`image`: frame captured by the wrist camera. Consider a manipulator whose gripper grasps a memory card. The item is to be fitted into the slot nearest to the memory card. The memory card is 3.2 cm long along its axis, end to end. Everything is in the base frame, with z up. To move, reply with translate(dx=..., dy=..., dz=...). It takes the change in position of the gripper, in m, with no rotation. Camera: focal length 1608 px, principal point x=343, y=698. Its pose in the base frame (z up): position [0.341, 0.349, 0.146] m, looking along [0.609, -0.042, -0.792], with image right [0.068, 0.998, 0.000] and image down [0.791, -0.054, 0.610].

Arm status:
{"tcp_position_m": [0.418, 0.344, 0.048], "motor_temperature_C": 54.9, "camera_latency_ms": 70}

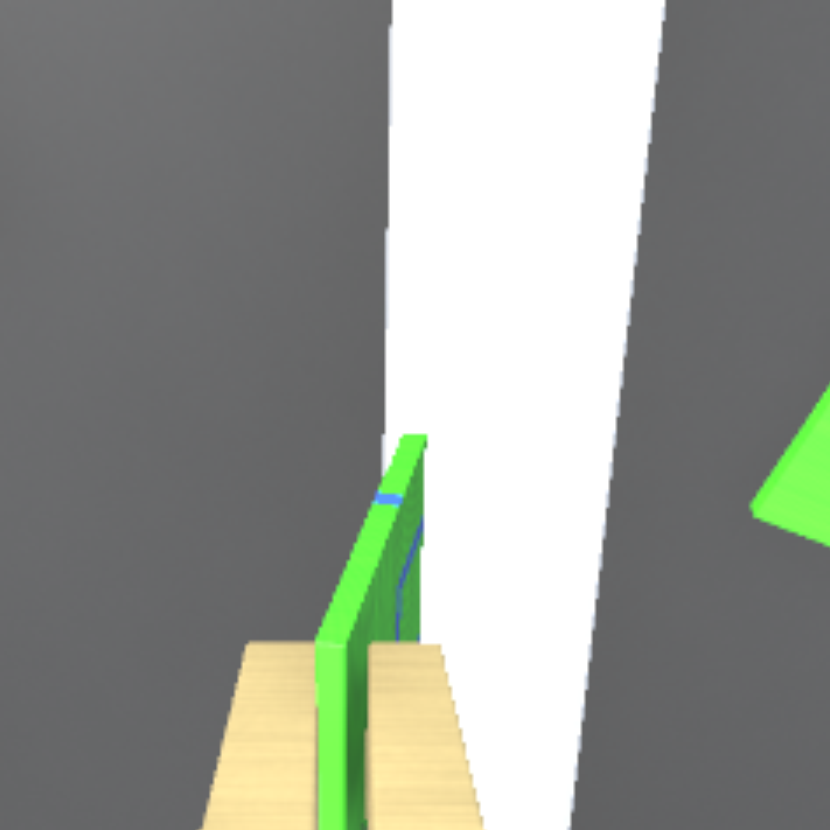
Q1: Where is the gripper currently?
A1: [0.418, 0.344, 0.048]

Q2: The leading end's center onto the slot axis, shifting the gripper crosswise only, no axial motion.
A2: translate(dx=-0.002, dy=0.005, dz=0.000)

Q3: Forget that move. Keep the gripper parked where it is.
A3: translate(dx=0.000, dy=0.000, dz=0.000)
